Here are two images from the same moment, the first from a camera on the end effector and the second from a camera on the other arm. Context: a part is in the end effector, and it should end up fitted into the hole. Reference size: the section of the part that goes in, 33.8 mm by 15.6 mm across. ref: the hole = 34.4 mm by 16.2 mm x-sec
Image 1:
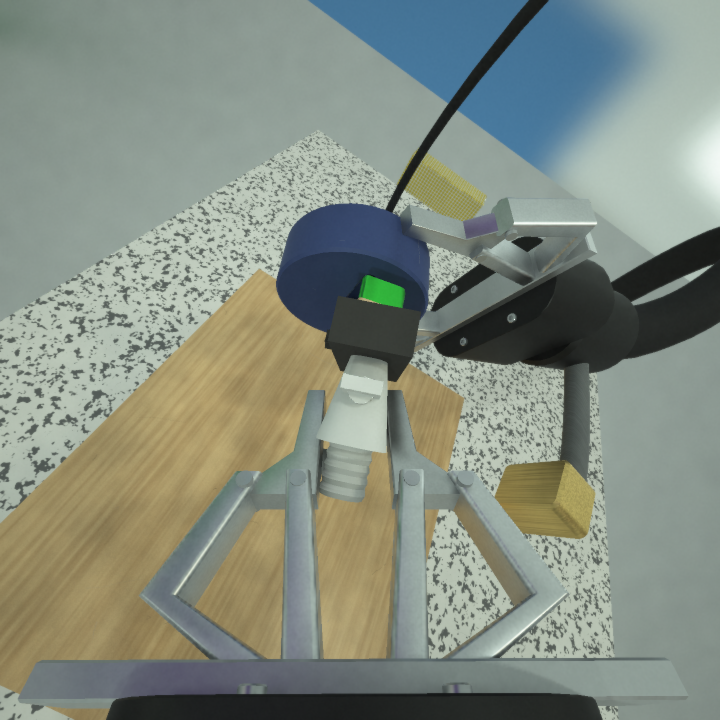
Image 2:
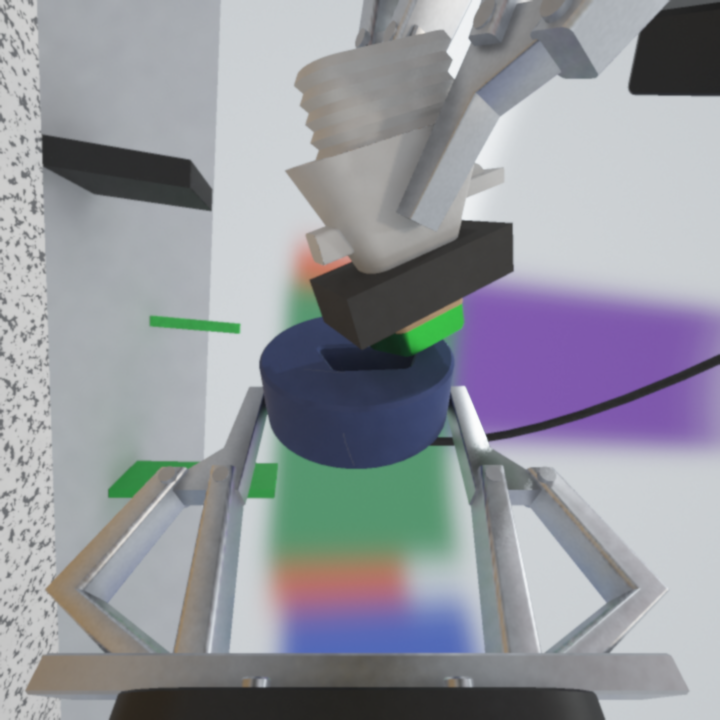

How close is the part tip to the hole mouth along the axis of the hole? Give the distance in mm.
7.0 mm
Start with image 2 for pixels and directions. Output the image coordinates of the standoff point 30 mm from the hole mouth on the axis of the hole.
(370,266)
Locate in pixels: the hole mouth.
(370,355)
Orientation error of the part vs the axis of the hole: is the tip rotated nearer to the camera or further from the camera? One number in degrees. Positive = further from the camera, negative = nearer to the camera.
4
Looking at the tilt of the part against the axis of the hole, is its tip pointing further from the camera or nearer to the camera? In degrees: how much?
4 degrees further
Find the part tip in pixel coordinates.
(423,334)
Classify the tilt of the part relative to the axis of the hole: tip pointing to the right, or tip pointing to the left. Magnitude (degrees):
14 degrees right
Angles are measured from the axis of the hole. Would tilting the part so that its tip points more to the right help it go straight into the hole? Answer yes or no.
no
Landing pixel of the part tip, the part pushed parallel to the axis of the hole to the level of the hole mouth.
(421,352)
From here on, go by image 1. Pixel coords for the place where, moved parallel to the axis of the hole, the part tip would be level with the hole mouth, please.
(384,281)
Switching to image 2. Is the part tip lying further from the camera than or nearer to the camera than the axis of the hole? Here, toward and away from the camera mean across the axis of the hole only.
further
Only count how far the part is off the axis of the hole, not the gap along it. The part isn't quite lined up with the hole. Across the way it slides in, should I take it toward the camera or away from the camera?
toward
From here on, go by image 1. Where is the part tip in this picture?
(383,296)
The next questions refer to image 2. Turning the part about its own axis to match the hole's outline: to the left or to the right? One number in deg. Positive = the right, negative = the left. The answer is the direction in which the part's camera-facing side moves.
-25
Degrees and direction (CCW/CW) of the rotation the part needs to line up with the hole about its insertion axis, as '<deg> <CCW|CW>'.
25 CW
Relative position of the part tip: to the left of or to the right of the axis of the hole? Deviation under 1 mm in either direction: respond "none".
right
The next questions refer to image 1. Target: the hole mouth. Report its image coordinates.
(365,302)
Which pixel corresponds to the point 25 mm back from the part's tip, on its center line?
(370,358)
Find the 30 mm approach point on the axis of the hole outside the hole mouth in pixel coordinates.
(357,365)
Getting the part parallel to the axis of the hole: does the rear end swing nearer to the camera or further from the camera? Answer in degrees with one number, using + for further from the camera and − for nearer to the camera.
-13
